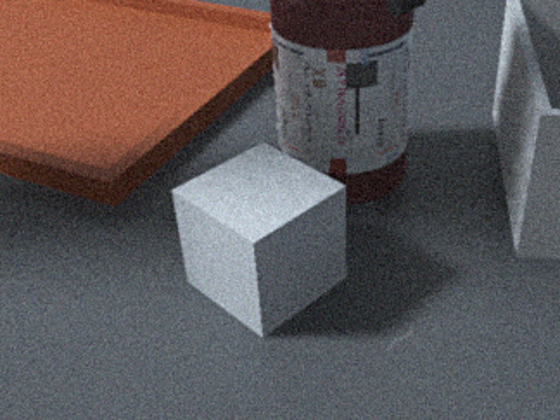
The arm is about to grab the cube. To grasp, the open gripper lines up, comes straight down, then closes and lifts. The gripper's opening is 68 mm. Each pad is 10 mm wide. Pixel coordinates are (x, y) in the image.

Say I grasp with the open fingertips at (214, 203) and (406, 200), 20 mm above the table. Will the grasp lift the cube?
No
